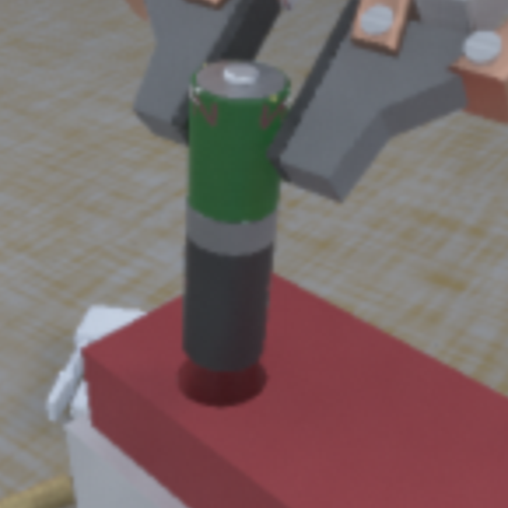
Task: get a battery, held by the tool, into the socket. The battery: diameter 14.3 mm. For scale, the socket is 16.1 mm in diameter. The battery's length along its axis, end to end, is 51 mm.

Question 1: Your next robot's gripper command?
Swing the battery's rear end 5° to the left and 3° further from the camera, pivoting on its bottom. Then slide it straight in.

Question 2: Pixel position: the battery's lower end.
x=222, y=345

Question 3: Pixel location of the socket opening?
x=221, y=377

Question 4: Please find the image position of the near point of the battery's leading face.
x=223, y=373

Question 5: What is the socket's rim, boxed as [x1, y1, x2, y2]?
[176, 349, 266, 407]

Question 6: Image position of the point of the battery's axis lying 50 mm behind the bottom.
x=240, y=78

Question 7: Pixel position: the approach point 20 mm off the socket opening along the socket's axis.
x=217, y=282

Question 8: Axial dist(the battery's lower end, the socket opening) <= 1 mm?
No

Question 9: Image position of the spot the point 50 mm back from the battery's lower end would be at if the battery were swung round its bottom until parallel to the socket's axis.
x=211, y=71

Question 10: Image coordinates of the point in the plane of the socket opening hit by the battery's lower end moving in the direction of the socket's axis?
x=224, y=378

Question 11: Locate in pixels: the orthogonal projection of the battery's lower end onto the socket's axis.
x=220, y=344
